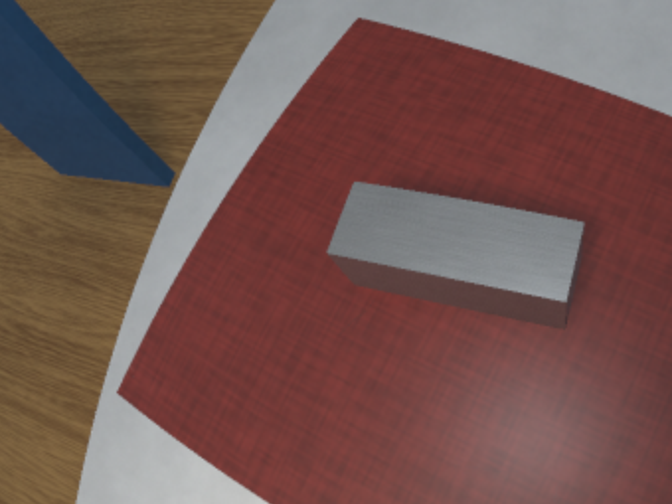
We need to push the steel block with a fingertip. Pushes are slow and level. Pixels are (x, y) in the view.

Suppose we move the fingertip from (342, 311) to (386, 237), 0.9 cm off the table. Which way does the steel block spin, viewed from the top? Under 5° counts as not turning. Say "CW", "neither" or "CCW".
CW
